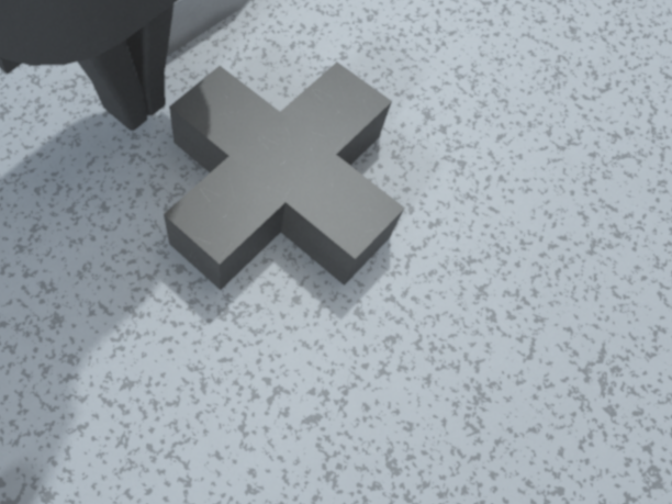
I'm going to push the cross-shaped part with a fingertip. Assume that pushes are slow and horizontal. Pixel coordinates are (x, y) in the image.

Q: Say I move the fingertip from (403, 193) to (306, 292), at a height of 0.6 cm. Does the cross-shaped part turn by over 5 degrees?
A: Yes
